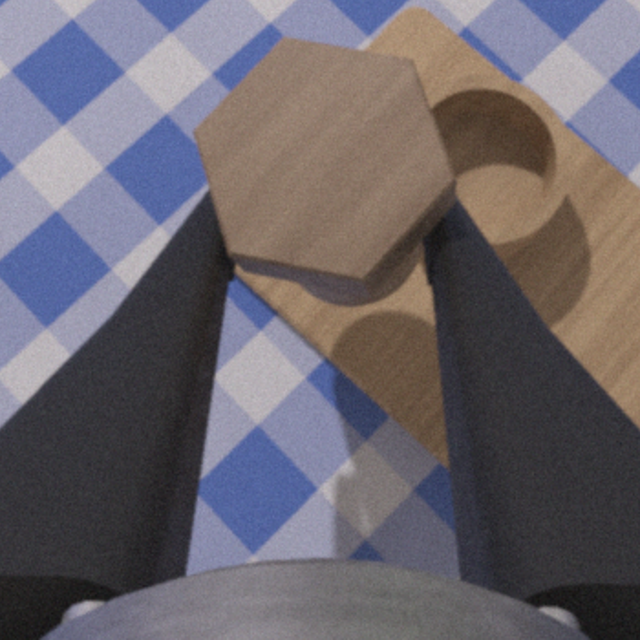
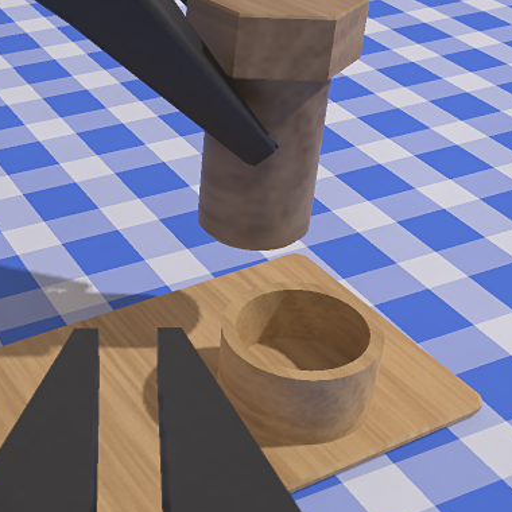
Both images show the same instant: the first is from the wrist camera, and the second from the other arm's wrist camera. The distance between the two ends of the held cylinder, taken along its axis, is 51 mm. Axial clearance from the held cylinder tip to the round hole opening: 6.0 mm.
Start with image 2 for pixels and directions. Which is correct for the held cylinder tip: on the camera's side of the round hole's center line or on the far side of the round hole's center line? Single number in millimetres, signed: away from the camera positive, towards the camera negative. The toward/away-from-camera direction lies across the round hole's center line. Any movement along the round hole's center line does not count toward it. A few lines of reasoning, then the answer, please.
Image 2: leading end at x=251, y=229, round hole at x=302, y=328
Image 1: leading end at x=352, y=238, round hole at x=483, y=157
Let g be the gap along the axis, d the offset away from image 2's camera, and s the offset to the right in image 2
s ≈ -13.1 mm
In image 2 it looks 20.6 mm out along the axis: 0.8 g + 0.6 d + 0.02 s = 20.6
In image 1 it looks -14.7 mm across the axis (right is positive): -0.82 d - 0.57 s = -14.7
Solving: g = 5.8 mm, d = 27.0 mm
Answer: 27.0
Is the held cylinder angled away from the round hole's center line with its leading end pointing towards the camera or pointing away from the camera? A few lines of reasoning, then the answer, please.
Leading end at x=251, y=229
30 mm back along its center line: x=266, y=100
If it were straight, that would be at x=263, y=105
The difference has a component of 6.2 px away from the camera
At about 2.06 px/mm, that's 6.2 / 2.06 = 3.0 mm
Its top leans asin(3.0 / 30) = 6° that way, so its leading end points towards the camera
Answer: towards
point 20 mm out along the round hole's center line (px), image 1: x=500, y=123
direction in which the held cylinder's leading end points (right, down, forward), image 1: [0.07, 0.27, 0.96]
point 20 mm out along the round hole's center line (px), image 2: x=314, y=246
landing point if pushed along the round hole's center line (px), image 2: x=249, y=251
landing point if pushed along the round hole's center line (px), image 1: x=351, y=245
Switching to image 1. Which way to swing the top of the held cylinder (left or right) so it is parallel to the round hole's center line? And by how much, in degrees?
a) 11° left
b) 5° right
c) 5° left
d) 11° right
b
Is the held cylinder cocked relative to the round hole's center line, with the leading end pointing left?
no
